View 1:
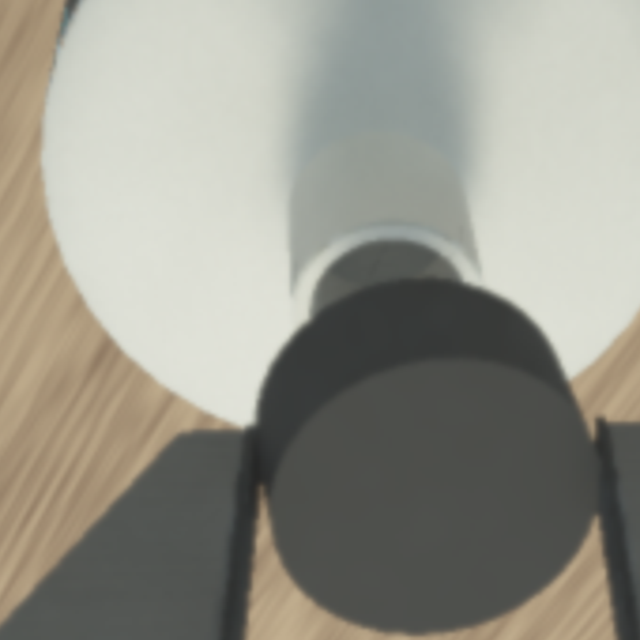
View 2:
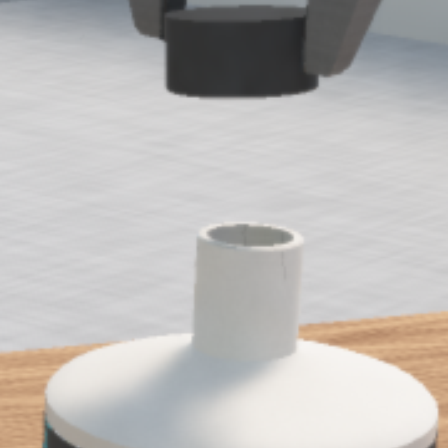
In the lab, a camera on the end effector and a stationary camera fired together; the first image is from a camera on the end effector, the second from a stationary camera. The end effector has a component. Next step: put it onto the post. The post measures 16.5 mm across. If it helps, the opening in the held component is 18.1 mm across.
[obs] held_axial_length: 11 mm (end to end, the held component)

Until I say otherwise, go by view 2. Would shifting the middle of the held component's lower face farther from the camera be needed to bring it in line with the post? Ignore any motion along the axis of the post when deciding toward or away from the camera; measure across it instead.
yes
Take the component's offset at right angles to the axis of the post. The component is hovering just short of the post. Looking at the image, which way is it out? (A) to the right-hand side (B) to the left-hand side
B
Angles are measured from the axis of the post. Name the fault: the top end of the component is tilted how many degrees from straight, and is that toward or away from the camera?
3 degrees away from the camera
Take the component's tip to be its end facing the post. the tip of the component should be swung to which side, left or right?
left
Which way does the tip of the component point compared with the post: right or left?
Right
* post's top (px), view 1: (390, 311)
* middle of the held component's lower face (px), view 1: (410, 415)
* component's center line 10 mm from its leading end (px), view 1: (434, 493)
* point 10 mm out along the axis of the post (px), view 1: (397, 372)
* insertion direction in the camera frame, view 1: [-0.08, -0.59, 0.80]
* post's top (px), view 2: (250, 235)
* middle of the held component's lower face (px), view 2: (242, 88)
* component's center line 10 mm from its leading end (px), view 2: (241, 21)
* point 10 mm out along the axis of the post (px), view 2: (253, 172)
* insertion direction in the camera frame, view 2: [-0.05, 0.96, 0.27]
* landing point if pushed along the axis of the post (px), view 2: (234, 240)
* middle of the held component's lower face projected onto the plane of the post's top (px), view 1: (390, 263)
